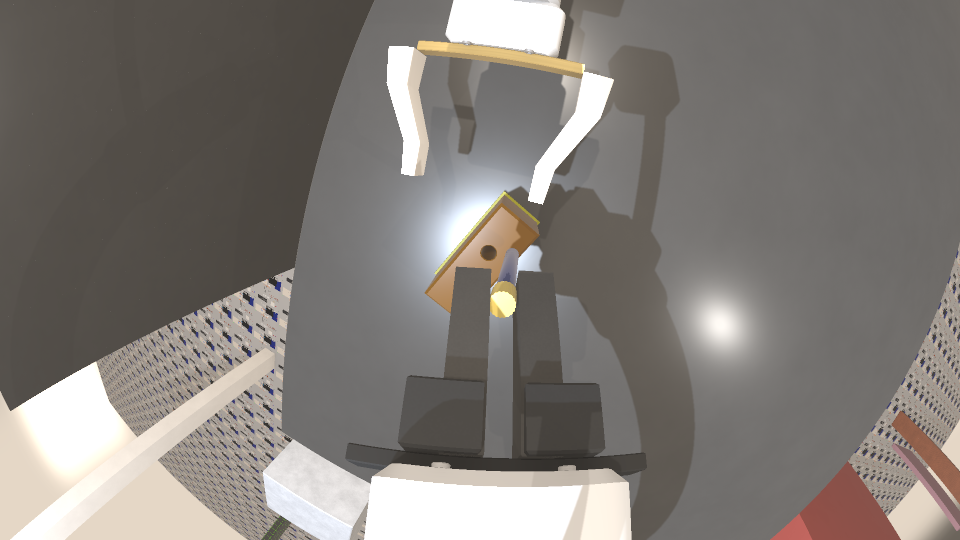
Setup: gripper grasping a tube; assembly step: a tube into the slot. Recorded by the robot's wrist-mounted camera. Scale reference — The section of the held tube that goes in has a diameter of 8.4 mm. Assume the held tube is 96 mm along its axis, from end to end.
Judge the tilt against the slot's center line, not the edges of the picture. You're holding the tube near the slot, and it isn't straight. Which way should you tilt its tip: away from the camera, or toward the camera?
toward

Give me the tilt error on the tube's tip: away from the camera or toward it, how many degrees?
Away from the camera, 5°

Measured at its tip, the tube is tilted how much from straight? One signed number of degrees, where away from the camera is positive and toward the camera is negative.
+5°

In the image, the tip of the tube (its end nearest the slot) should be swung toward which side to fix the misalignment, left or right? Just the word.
left

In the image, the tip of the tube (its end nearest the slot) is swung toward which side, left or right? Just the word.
right

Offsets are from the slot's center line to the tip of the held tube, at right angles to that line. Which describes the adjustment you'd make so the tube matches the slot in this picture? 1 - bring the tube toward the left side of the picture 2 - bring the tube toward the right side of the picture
1

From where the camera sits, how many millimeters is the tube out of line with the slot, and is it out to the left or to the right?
15 mm, to the right

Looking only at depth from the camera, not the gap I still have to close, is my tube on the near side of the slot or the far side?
It's on the near side.

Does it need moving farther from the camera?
Yes.

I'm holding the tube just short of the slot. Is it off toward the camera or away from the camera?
It's off toward the camera.
